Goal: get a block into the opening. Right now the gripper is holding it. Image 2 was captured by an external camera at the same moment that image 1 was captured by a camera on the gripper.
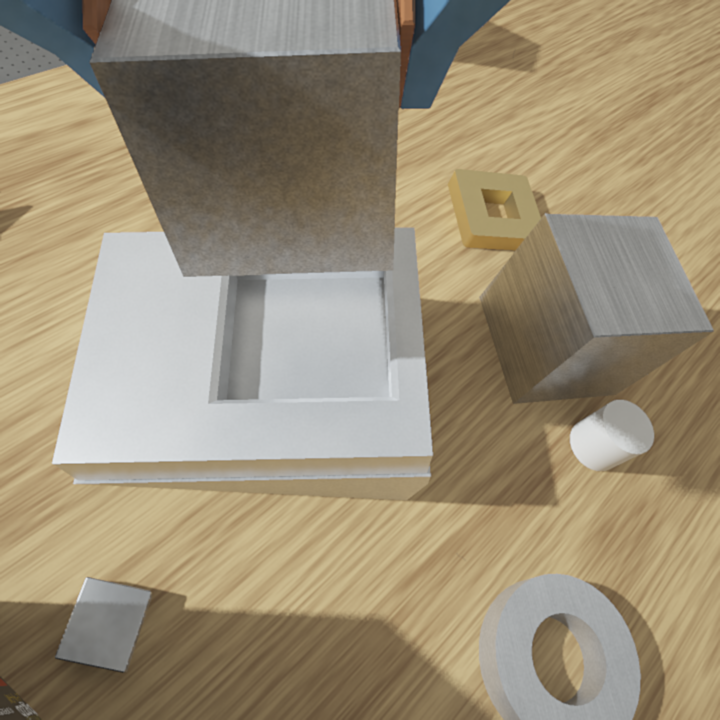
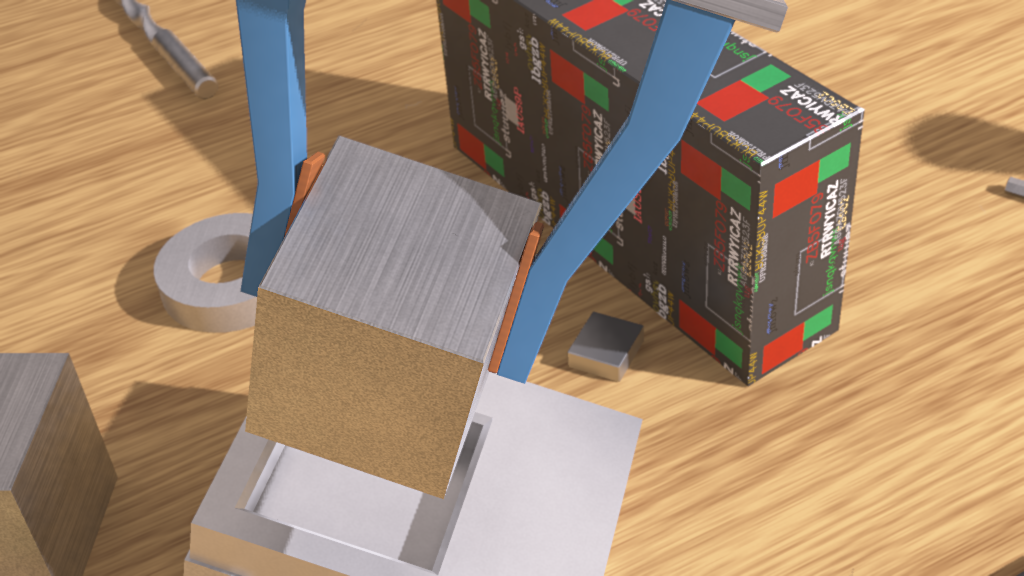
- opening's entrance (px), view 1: (305, 320)
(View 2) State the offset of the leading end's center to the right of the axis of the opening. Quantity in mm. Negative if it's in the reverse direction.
-2
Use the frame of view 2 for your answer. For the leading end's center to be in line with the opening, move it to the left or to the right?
right
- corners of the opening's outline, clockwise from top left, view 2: (312, 364), (484, 420), (432, 566), (244, 504)
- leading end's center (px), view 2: (377, 387)
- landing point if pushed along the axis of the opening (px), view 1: (306, 293)
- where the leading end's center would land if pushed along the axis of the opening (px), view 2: (358, 488)
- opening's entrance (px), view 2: (370, 460)
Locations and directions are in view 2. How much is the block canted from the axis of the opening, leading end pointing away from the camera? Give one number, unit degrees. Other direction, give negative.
4
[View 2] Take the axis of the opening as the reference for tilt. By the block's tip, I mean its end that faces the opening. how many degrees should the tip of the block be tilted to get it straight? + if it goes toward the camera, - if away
+4°
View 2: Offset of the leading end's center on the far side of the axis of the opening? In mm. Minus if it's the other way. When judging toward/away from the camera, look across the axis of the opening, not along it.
-10
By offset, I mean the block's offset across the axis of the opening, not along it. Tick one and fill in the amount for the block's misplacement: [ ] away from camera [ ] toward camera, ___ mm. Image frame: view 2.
Toward camera, 10 mm
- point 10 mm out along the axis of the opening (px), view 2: (374, 438)
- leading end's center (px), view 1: (292, 199)
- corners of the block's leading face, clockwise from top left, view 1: (207, 138), (384, 132), (393, 271), (183, 278)
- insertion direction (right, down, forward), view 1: [0.00, 0.46, 0.89]
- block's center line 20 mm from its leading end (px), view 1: (281, 134)
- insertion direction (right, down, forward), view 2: [-0.19, 0.68, 0.71]
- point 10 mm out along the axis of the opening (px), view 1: (302, 302)
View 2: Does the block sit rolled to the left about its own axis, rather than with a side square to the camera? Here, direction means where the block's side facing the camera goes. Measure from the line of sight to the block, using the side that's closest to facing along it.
yes
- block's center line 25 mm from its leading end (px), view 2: (390, 325)
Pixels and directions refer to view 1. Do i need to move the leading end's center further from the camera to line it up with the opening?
no
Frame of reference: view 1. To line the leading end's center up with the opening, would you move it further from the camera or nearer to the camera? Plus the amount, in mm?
10 mm nearer
